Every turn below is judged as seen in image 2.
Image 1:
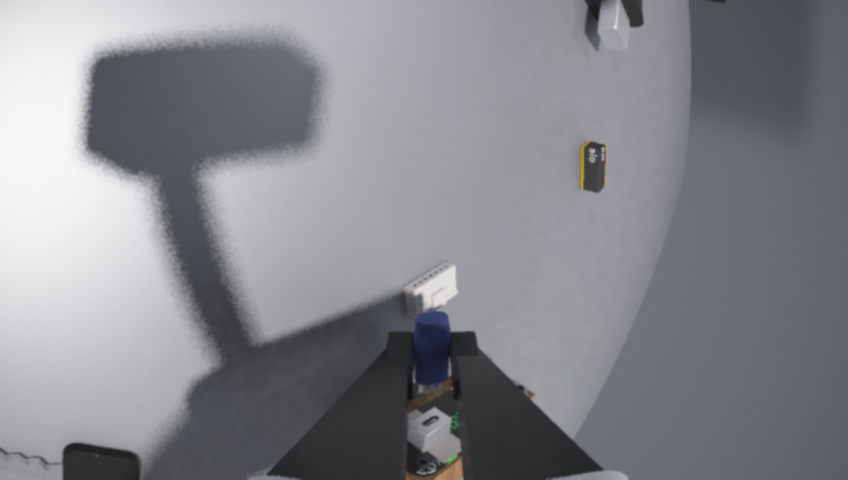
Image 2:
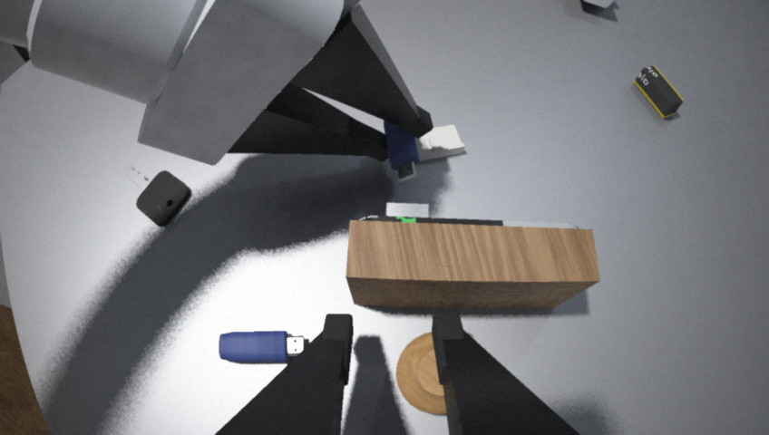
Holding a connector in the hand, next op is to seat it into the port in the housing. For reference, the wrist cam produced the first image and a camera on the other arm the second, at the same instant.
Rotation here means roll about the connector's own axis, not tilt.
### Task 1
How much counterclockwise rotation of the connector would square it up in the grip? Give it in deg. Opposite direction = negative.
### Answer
16
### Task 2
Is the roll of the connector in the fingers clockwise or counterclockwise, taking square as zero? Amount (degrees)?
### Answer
Clockwise, 16°
